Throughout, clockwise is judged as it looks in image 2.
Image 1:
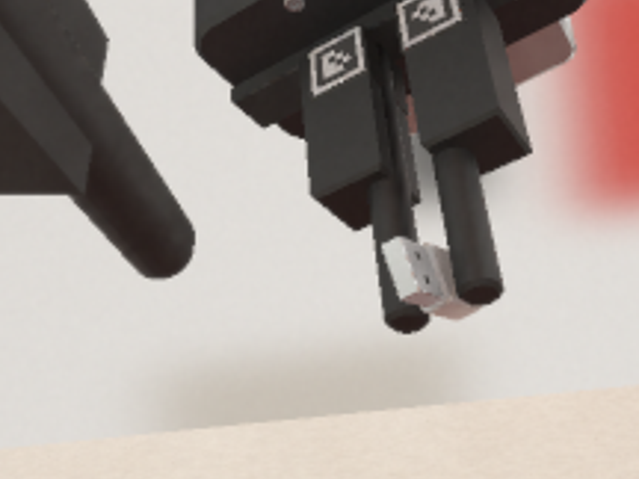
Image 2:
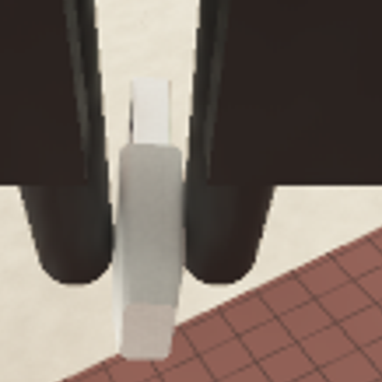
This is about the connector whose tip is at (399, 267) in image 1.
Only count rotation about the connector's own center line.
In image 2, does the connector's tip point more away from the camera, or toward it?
Away
